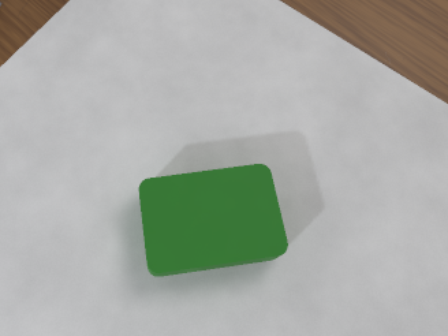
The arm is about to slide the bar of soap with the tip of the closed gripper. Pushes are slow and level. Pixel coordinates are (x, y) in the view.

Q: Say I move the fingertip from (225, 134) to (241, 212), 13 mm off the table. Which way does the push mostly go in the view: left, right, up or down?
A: down

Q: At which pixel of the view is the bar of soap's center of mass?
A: (209, 219)

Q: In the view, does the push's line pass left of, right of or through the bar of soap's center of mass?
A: Right of it

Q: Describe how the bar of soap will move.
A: It slides, and turns clockwise by about 30° (seen from above).
